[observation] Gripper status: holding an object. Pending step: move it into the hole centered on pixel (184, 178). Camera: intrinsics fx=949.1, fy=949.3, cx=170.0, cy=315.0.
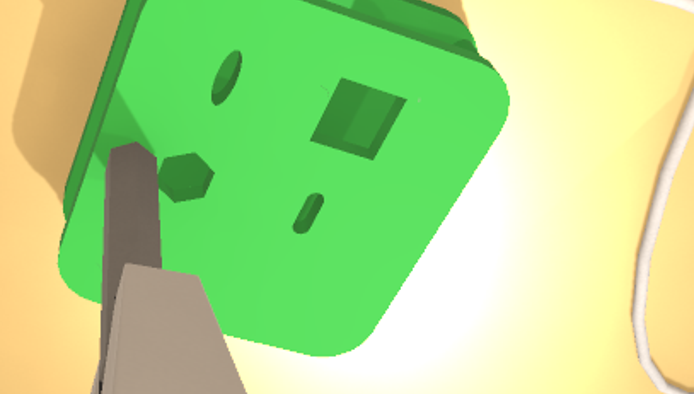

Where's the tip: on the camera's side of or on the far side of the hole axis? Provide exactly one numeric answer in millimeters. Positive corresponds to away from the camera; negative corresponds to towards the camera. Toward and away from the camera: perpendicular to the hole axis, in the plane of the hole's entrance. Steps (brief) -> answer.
Tip at x=130, y=162, hole at x=184, y=178
Gap along the axis ≈ 0.2 mm
Pushed straight in, it lands at x=130, y=162
Its miss has a component of 18.5 px towards the camera
Scale that way ≈ 4.4 px/mm
Offset = 18.5 / 4.4 = 4.2 mm
So: -4.2

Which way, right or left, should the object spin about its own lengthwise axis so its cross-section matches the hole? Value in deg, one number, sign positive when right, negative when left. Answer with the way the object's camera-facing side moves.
6

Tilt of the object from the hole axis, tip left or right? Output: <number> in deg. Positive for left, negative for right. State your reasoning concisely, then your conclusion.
Tip at x=130, y=162
30 mm back along its center line: x=131, y=255
If it were straight, that would be at x=131, y=252
The difference has a component of 0.3 px left
At about 5.82 px/mm, that's 0.3 / 5.82 = 0.1 mm
Its back end leans asin(0.1 / 30) = 0° that way
So: 0

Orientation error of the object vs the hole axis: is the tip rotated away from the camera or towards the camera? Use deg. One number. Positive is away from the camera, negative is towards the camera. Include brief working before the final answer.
If it were straight, the object would be seen about 30° from end-on
It's seen about 32° from end-on
Its back end leans 32 - 30 = 2° away from the camera, so its tip points towards the camera
So: -2
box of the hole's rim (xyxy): [155, 152, 213, 202]
